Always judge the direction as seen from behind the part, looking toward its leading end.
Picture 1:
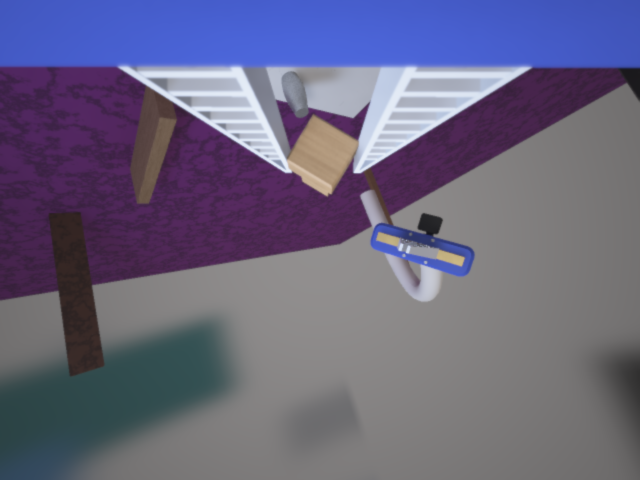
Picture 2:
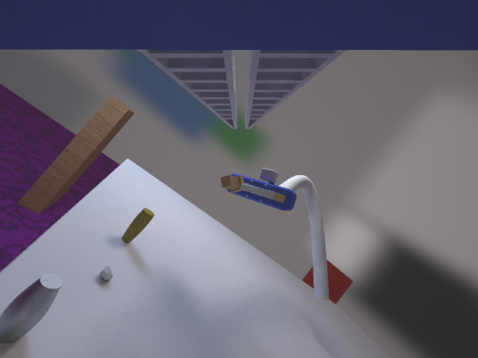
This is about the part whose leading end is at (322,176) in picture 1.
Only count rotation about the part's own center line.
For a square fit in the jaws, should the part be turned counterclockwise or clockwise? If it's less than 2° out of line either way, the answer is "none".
counterclockwise
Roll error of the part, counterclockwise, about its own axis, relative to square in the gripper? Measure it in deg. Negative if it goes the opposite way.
-31
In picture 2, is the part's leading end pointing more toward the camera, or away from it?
toward
